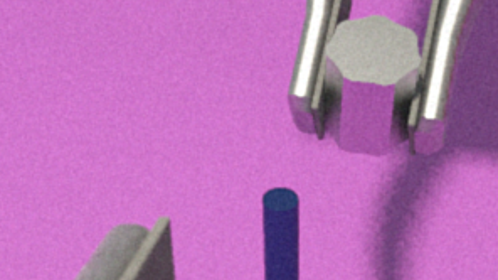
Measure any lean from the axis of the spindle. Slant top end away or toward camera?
away
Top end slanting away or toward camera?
toward
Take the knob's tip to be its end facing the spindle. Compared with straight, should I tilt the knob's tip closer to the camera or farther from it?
Closer to the camera.
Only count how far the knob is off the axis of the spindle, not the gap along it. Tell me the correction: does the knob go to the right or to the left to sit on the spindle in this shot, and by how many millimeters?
To the left, 16 millimeters
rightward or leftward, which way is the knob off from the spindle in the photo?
rightward
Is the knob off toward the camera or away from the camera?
toward the camera
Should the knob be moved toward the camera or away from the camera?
away from the camera
